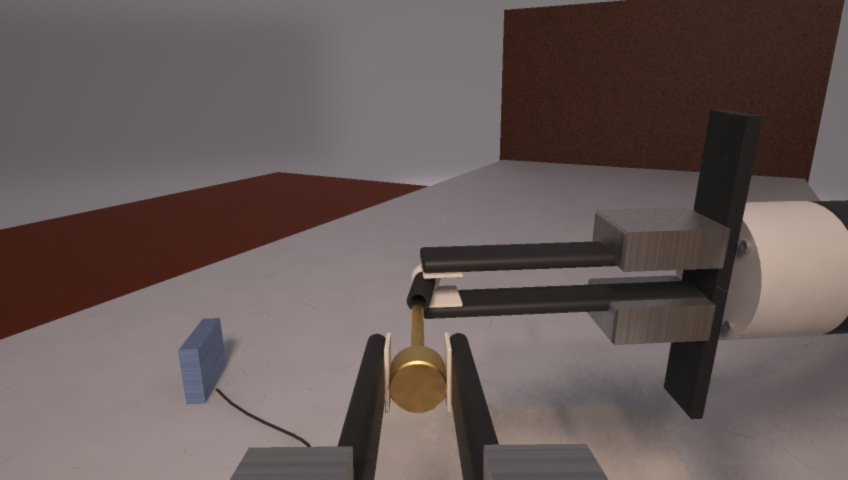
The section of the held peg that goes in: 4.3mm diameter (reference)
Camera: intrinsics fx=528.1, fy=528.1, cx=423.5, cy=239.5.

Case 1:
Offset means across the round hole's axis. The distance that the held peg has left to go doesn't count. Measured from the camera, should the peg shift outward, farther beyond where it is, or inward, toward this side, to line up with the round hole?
Inward

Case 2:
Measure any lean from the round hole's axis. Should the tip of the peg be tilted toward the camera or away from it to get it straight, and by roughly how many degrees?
Toward the camera, 5°

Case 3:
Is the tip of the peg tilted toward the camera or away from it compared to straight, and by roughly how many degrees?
Away from the camera, 5°

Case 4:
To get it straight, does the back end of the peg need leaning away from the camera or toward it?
Away from the camera

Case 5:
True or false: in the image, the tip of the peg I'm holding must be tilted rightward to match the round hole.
True

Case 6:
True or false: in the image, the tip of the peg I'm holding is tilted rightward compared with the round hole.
False
